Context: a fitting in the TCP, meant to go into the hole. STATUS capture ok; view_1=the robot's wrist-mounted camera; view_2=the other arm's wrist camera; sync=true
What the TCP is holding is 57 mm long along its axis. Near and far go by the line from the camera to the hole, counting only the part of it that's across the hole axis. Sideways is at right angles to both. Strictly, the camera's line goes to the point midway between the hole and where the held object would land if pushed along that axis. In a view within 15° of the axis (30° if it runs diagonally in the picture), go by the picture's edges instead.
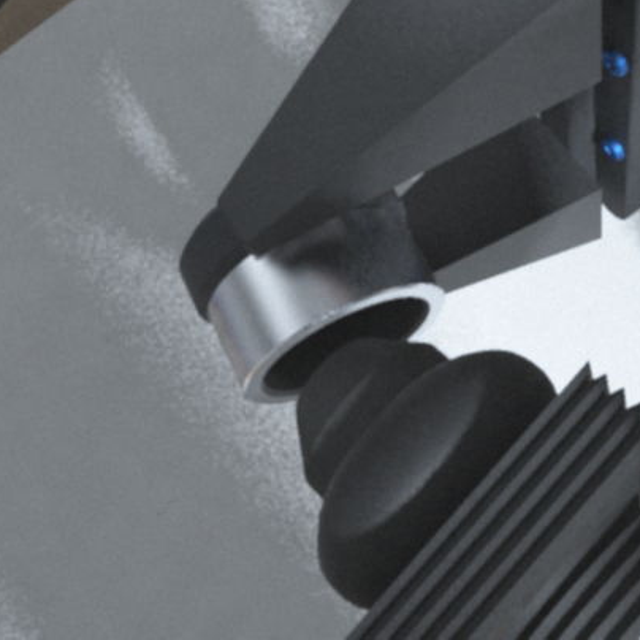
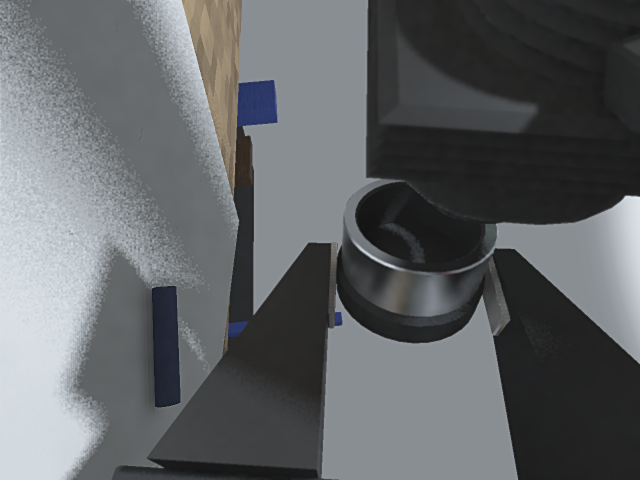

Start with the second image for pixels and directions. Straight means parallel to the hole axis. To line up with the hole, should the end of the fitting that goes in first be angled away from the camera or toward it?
toward
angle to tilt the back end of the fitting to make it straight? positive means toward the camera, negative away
-18°
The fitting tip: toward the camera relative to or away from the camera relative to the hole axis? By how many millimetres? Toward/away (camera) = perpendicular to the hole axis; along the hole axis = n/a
6 mm away
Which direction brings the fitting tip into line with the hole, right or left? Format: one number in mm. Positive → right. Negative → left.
-8
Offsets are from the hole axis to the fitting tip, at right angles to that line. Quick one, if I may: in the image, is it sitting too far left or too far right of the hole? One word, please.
right
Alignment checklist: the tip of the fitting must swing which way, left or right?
right
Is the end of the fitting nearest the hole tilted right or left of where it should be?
left
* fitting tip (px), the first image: (335, 380)
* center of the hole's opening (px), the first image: (346, 348)
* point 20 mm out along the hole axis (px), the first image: (400, 452)
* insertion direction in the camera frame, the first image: [-0.43, -0.81, 0.40]
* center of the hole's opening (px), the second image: (418, 217)
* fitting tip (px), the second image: (460, 189)
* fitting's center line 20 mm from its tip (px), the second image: (496, 133)
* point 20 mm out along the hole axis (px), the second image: (433, 147)
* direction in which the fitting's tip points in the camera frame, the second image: [-0.03, 0.45, 0.89]
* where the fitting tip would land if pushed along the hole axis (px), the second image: (454, 210)
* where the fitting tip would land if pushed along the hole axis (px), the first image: (317, 345)
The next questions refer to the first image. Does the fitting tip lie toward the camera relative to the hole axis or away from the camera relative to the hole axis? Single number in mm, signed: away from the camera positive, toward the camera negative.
-9
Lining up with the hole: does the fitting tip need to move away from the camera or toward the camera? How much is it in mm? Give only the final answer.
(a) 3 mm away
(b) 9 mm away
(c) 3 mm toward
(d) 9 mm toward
b
